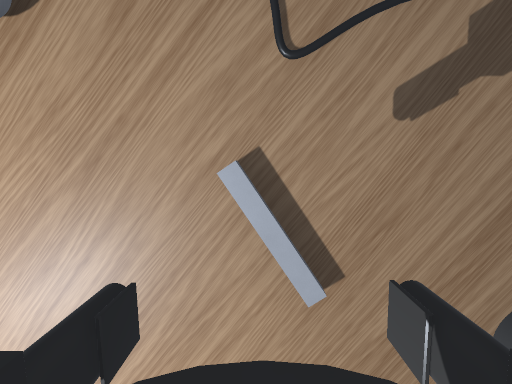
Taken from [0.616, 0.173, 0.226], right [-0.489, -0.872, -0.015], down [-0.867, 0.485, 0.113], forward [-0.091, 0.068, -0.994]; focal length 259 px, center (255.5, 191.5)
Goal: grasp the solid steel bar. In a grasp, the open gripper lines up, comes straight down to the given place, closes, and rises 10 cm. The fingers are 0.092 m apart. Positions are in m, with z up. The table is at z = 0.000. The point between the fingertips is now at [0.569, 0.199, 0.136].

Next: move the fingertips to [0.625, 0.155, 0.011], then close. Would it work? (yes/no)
no

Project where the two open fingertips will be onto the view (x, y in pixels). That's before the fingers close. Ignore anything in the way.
[218, 143] and [330, 141]

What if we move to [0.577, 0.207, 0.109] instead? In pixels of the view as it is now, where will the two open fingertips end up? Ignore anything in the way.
[141, 270] and [335, 268]

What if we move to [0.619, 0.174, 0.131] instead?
[128, 158] and [378, 153]

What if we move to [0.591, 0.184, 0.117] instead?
[160, 226] and [373, 223]
